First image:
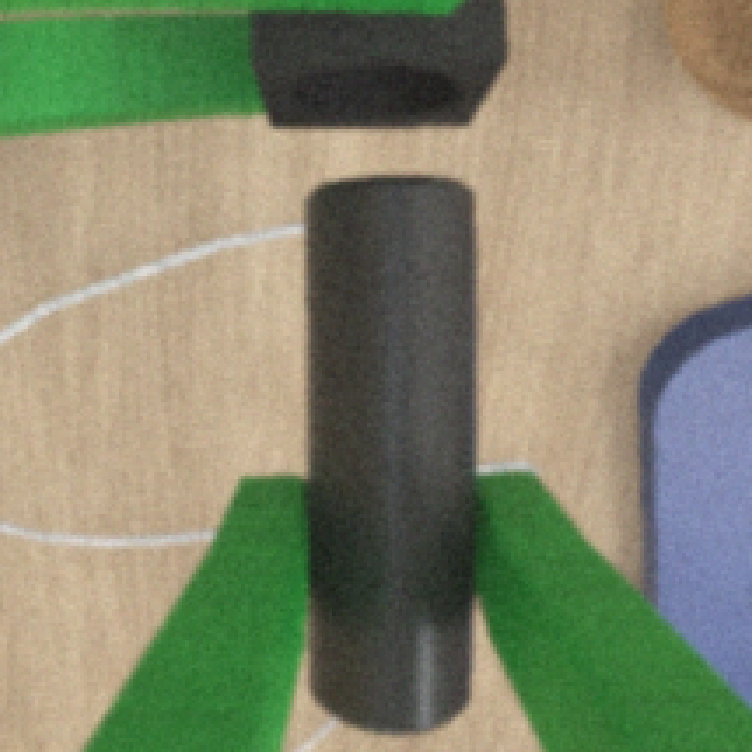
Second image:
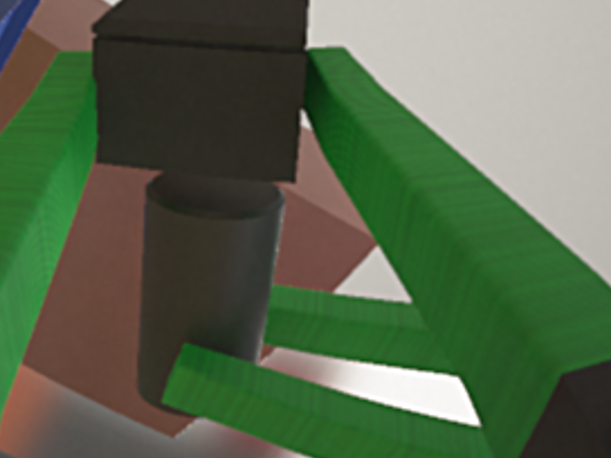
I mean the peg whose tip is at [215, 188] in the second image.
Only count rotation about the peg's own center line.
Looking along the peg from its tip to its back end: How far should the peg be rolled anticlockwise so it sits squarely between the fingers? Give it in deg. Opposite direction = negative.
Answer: -4.5

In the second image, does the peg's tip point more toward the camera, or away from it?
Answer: Toward
